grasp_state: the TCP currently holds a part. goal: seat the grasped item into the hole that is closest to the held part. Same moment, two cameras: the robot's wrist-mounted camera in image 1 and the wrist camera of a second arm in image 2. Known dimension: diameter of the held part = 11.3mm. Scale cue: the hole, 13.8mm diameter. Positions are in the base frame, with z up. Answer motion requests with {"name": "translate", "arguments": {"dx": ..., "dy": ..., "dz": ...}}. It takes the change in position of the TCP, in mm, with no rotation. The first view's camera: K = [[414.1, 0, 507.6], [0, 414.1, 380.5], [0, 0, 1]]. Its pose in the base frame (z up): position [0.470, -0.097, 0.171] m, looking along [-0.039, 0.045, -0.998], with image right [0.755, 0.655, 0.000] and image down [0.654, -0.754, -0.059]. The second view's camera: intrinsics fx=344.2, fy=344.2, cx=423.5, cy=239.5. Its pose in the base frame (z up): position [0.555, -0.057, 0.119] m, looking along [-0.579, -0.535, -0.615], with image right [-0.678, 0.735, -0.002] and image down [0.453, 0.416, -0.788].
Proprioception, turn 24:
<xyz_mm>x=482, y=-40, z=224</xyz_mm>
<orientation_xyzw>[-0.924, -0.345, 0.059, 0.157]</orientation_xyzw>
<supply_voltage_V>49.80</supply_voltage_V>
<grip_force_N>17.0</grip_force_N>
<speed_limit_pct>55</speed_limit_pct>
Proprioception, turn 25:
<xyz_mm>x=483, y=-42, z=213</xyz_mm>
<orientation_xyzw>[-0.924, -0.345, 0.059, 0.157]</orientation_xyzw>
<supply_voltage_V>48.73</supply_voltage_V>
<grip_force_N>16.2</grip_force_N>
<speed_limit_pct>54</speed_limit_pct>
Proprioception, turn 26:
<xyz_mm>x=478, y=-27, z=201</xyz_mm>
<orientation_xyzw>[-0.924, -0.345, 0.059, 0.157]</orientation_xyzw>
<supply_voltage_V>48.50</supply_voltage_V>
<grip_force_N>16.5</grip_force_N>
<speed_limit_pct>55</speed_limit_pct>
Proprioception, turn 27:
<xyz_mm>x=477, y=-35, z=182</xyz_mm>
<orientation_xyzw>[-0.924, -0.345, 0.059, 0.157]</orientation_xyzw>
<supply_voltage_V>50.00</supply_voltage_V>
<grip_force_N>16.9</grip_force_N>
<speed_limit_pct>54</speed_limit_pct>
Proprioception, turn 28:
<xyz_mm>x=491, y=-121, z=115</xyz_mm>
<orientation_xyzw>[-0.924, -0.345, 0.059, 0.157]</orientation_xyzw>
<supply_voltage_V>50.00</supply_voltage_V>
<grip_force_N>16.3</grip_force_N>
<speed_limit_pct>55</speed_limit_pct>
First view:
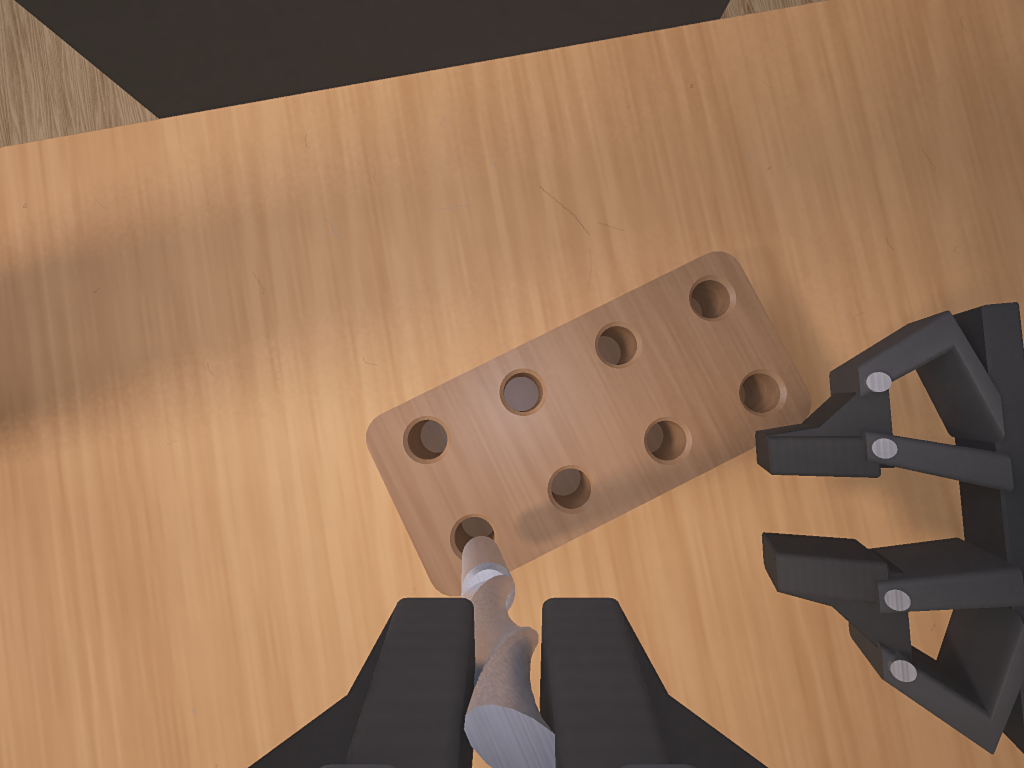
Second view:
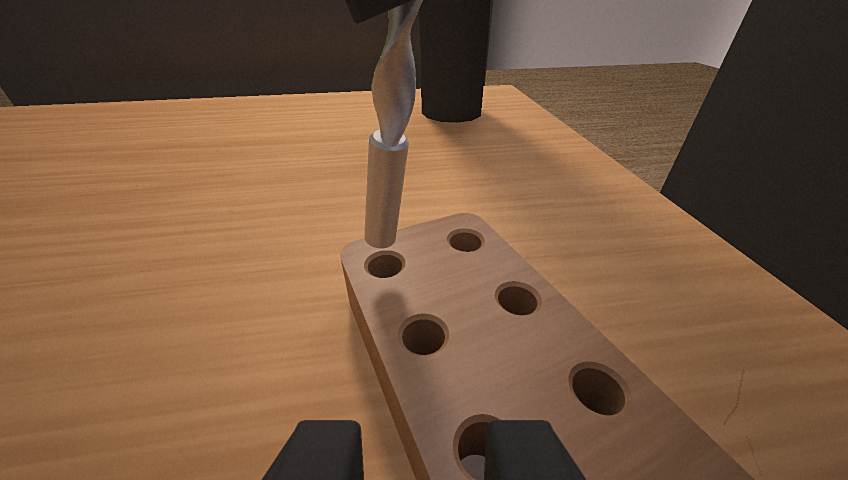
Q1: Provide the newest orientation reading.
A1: [-0.924, -0.345, 0.059, 0.157]
